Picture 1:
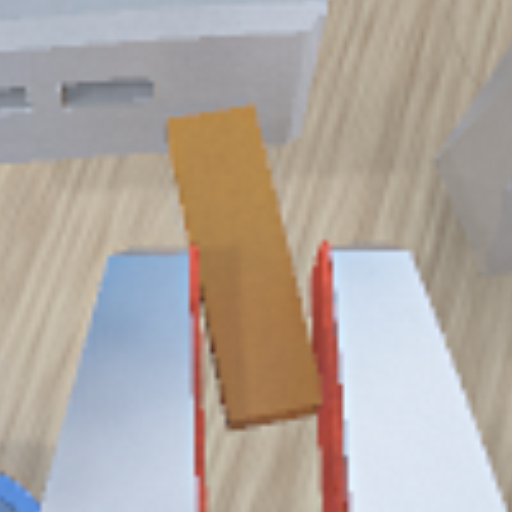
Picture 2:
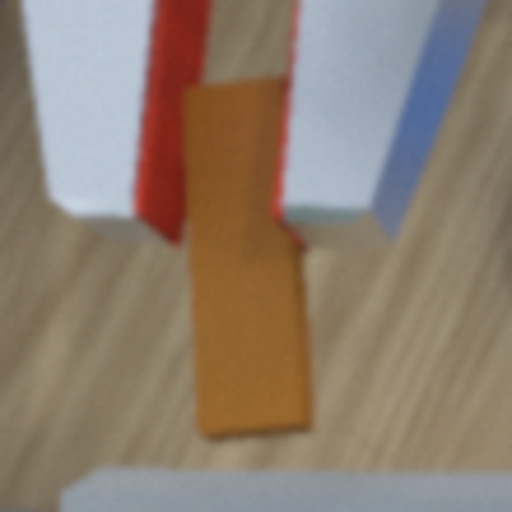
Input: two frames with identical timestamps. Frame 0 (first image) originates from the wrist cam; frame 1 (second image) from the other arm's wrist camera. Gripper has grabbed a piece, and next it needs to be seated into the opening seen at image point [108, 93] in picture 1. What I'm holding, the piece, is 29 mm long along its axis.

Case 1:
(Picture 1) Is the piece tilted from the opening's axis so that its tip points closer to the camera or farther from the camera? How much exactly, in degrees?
0 degrees
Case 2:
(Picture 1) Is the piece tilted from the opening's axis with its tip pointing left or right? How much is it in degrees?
left, 7 degrees
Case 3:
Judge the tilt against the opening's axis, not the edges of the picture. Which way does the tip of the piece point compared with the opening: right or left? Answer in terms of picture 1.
Left
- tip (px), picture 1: (210, 122)
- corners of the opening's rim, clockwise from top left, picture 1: (61, 85), (152, 78), (153, 101), (65, 108)
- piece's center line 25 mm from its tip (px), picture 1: (265, 370)
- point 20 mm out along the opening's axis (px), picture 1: (119, 286)
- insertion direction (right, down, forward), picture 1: [-0.08, -0.95, 0.31]
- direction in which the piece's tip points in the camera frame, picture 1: [-0.19, -0.93, 0.30]
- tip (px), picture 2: (256, 433)
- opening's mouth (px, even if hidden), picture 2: (373, 486)
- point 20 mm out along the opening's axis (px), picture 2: (384, 243)
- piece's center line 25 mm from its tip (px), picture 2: (241, 140)
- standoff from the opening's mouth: 4.1 mm
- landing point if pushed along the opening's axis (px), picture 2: (253, 484)
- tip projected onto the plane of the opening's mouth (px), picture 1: (206, 85)
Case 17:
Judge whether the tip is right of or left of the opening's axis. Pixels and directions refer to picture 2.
left
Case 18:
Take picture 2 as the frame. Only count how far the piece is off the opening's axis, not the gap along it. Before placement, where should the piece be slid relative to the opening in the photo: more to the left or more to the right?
It should be slid more to the right.
